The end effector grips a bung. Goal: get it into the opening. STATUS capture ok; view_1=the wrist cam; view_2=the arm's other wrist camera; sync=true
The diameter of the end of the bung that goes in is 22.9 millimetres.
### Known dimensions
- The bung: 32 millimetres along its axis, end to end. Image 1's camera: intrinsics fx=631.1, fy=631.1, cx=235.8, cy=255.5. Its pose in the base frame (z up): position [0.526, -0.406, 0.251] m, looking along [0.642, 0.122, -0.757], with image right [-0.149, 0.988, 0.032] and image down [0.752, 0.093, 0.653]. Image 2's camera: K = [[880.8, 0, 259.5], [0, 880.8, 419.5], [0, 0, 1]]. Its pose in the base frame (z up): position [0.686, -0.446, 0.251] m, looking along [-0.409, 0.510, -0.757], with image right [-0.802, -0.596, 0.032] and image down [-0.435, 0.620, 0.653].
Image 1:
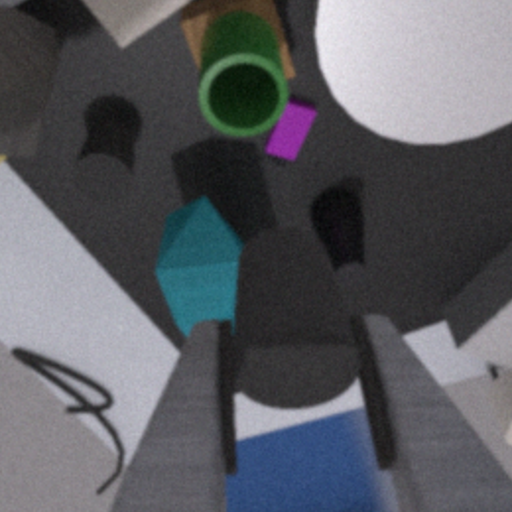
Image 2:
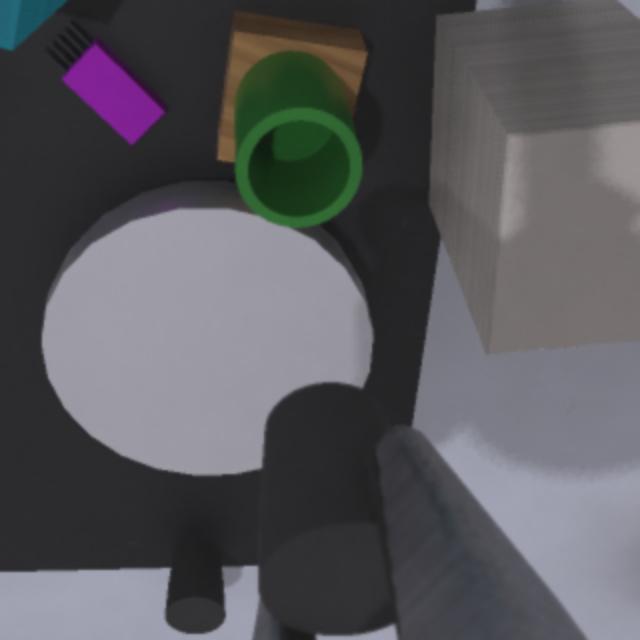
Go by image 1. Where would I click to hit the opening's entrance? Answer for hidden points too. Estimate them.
x=243, y=97
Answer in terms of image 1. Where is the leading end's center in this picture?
x=282, y=261
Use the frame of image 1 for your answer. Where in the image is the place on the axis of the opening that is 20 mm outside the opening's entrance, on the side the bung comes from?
x=246, y=127
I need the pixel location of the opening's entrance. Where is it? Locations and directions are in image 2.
x=299, y=170
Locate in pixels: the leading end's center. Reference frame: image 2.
x=326, y=430
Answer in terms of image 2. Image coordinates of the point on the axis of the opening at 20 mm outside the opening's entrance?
x=305, y=211
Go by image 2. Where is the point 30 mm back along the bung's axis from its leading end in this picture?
x=345, y=574
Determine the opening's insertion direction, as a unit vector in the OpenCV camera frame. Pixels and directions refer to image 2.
[-0.03, -0.65, 0.76]
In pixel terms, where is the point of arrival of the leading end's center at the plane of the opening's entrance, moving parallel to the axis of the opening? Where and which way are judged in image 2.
x=294, y=192
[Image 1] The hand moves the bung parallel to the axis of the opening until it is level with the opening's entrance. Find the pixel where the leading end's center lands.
x=259, y=91
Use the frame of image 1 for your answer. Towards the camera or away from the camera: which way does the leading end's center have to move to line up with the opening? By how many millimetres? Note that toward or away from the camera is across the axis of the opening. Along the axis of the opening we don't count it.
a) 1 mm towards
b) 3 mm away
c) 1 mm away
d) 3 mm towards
c
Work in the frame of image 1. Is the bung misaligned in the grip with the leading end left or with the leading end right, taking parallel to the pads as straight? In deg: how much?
0 deg
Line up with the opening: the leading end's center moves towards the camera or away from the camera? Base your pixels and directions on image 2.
Towards
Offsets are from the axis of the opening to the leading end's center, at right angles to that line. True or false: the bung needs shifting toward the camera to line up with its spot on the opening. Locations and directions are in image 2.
True
